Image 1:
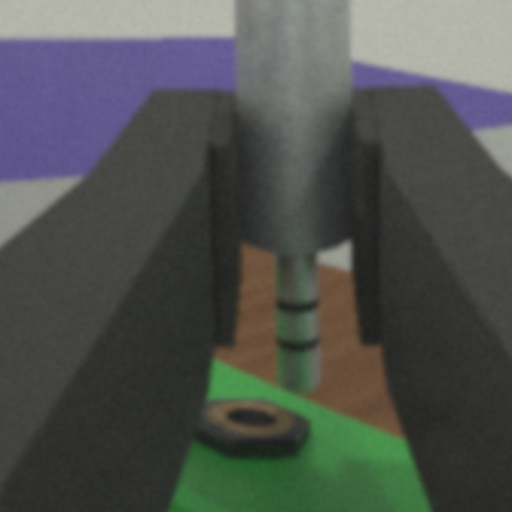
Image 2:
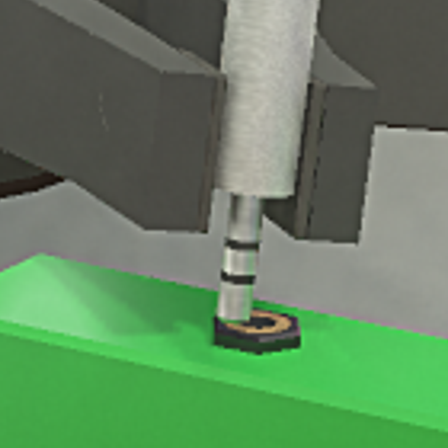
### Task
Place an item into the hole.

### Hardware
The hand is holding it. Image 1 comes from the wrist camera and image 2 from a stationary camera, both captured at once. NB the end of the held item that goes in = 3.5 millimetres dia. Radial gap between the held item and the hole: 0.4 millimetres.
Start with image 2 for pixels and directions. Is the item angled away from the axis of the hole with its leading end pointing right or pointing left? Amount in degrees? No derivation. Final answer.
left, 5°

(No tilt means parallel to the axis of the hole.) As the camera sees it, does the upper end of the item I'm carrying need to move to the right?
No

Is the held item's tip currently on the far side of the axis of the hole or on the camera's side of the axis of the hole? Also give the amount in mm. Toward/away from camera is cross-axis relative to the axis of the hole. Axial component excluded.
camera's side, 4.6 mm

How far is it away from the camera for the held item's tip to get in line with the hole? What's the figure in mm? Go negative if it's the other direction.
+4.6

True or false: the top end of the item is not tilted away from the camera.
False

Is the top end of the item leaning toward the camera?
No
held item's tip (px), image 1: (298, 387)
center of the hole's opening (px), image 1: (251, 418)
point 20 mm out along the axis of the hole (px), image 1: (275, 185)
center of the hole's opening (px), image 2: (257, 322)
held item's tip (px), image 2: (232, 321)
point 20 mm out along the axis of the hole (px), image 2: (265, 137)
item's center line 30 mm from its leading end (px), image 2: (269, 32)
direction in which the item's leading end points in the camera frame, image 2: [-0.13, 0.98, 0.14]
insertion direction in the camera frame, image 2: [-0.05, 0.96, 0.26]
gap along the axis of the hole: 1.6 mm
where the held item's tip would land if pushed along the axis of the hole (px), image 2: (231, 336)
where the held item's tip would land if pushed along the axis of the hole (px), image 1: (296, 405)

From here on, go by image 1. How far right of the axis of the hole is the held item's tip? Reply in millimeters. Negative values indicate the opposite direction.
+3.6

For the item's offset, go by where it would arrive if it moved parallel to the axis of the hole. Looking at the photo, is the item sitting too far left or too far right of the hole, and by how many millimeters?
Too far right, 3.6 mm
